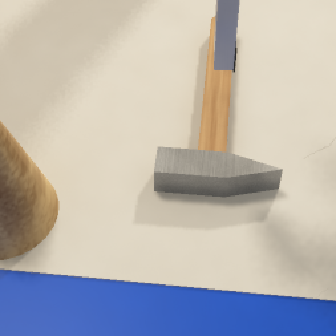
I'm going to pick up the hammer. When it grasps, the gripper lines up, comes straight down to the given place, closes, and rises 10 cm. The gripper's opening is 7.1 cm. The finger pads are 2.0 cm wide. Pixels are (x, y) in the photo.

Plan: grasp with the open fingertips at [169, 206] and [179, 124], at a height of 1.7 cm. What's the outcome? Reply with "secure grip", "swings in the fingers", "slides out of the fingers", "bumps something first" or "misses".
secure grip
